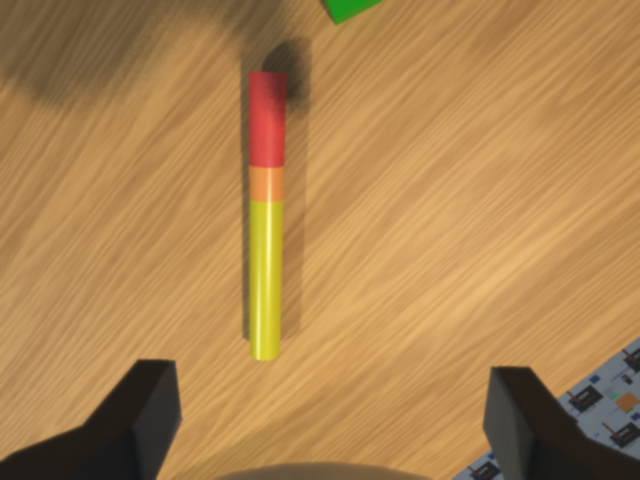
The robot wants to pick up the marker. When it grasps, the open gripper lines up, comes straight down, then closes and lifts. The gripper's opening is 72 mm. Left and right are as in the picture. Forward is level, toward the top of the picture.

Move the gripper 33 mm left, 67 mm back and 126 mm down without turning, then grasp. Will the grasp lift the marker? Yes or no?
Yes

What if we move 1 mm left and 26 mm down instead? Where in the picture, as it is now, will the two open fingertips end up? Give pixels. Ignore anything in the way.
(203, 332) and (453, 337)

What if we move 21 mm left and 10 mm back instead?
(97, 424) and (391, 431)
